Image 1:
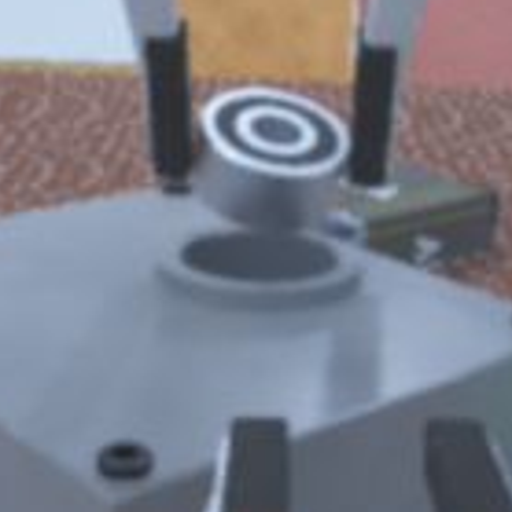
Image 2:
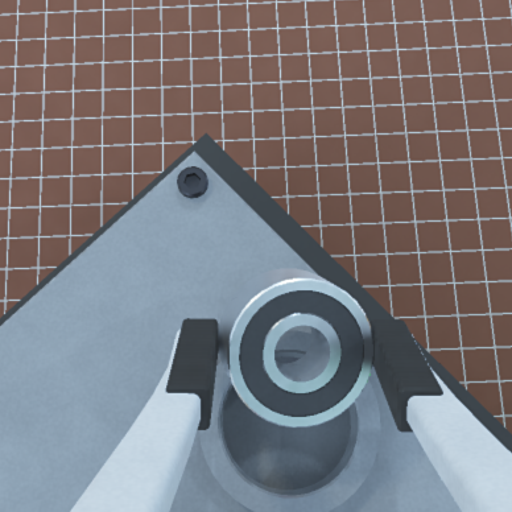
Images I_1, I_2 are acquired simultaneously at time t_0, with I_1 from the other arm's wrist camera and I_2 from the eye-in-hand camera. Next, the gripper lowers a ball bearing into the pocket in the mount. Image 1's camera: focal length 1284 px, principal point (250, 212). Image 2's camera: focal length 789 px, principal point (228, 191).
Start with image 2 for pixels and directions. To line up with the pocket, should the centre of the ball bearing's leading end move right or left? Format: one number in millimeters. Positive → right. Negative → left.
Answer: 0.6
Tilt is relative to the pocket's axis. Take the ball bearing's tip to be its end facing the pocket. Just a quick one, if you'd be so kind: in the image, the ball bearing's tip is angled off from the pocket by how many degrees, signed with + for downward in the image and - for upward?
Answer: -19°
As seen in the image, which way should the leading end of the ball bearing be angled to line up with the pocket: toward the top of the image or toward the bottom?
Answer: bottom
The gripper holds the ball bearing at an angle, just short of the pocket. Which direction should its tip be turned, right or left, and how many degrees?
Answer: Right, 10 degrees
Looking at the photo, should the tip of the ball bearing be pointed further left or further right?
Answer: It should be pointed further right.
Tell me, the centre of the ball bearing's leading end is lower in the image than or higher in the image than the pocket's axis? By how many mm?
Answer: higher, 15.8 mm
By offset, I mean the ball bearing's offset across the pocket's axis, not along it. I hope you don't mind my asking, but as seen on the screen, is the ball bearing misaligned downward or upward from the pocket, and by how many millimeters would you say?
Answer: Upward, 15.8 mm
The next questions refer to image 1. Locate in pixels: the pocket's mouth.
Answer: (260, 255)
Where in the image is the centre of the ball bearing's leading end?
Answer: (262, 187)
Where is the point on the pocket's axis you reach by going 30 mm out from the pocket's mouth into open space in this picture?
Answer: (266, 85)
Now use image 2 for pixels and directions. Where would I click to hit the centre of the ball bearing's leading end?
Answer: (286, 337)
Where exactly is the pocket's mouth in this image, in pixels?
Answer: (289, 421)
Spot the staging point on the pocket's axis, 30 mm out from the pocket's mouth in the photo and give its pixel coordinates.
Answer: (297, 422)
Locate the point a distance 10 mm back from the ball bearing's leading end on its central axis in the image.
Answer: (298, 350)
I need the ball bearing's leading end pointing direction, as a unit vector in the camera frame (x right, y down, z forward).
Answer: [-0.15, -0.05, 0.99]
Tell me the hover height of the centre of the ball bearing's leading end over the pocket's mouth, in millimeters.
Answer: 7.9 mm
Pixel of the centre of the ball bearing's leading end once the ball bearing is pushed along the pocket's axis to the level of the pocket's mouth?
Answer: (284, 341)
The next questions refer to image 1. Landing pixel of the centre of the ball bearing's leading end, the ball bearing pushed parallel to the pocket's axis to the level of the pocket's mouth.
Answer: (261, 228)
